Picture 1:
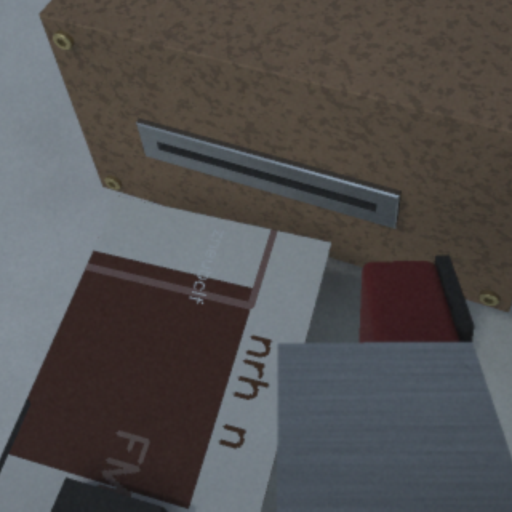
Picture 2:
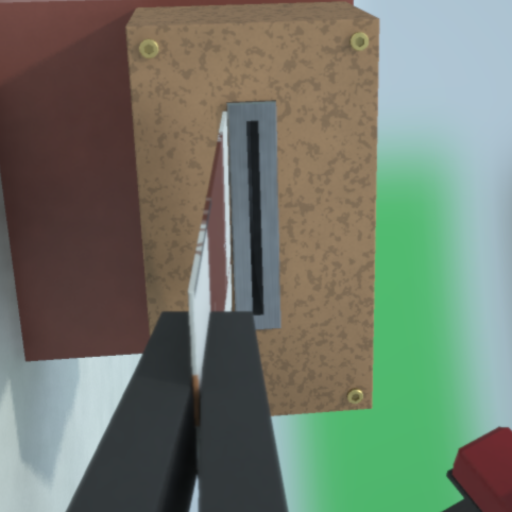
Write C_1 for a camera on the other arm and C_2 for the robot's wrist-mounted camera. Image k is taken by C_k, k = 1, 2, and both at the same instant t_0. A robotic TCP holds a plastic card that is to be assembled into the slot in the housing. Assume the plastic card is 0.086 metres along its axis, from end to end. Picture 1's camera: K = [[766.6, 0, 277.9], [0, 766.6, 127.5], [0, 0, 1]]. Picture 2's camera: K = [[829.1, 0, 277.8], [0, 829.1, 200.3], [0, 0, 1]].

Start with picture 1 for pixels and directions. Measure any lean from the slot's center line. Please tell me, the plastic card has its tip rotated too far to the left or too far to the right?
Too far to the left.
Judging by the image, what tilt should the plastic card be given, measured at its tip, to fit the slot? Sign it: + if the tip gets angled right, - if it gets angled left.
7.4°
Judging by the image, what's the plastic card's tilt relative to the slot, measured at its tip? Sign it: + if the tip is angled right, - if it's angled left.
-7.4°
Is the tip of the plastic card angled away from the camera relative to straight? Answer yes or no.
no
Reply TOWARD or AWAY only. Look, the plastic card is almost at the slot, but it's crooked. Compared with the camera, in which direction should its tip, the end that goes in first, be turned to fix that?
AWAY
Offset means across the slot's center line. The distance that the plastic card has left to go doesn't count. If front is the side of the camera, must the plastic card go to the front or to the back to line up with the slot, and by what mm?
To the front, 9.7 mm.
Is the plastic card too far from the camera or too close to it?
Too far from the camera, by 9.7 mm.
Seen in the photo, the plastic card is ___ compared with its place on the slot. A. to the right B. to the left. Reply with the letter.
B
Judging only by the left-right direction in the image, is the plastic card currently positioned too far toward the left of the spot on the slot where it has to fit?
Yes
